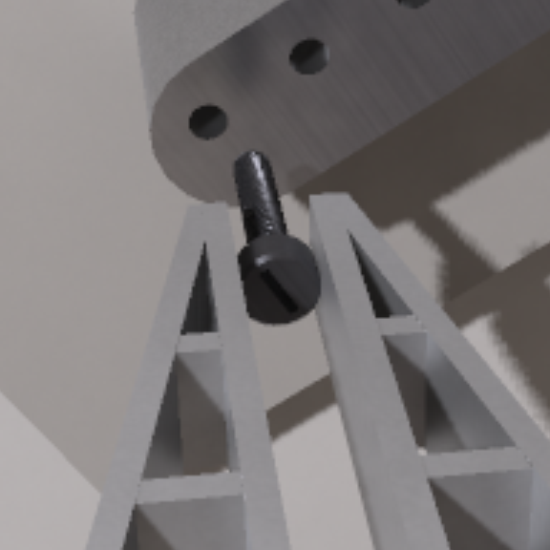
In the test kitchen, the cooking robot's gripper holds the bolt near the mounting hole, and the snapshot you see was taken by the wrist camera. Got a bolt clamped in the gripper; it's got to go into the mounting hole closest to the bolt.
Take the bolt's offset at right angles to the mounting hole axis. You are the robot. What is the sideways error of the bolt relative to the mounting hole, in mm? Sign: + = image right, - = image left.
+4.3 mm
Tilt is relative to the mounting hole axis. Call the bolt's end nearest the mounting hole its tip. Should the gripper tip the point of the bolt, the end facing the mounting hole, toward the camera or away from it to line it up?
Toward the camera
